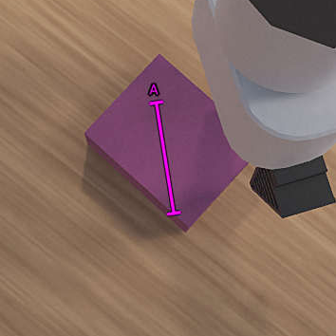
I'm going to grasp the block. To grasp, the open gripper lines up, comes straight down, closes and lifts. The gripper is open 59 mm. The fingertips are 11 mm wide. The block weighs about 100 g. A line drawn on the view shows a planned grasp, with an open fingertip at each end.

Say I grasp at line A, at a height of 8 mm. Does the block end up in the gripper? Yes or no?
No
